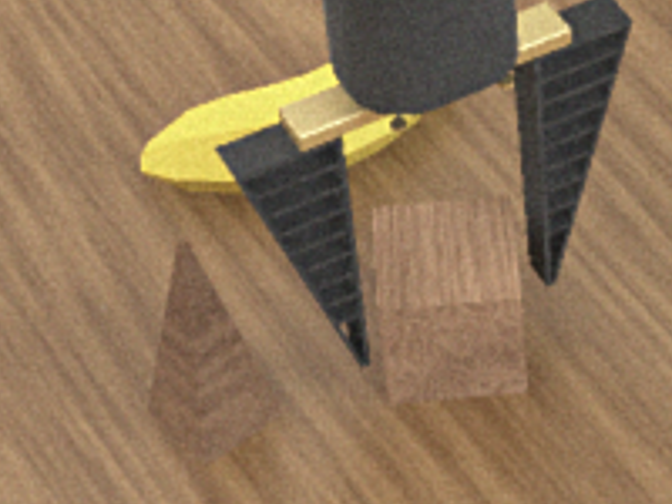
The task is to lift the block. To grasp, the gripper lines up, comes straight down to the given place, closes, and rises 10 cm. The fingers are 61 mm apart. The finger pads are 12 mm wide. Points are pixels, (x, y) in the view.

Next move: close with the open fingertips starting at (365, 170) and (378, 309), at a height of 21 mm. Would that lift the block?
No.
